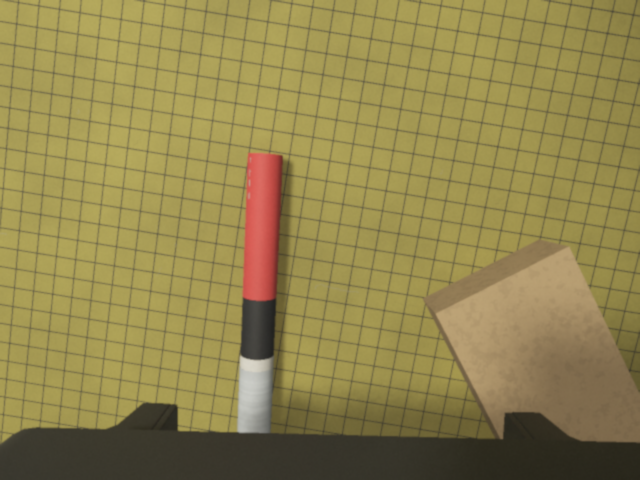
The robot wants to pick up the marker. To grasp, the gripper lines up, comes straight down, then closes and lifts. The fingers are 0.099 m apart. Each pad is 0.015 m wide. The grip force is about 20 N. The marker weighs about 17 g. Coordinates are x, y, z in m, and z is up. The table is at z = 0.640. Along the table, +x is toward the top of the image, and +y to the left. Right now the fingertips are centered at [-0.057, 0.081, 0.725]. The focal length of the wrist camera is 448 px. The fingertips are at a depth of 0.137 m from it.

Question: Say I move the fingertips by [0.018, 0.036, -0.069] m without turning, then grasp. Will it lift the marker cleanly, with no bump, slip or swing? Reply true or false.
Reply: false

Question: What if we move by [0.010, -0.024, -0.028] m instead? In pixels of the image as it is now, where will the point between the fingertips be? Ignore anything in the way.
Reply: [403, 363]

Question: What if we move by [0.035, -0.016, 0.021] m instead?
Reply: [408, 343]
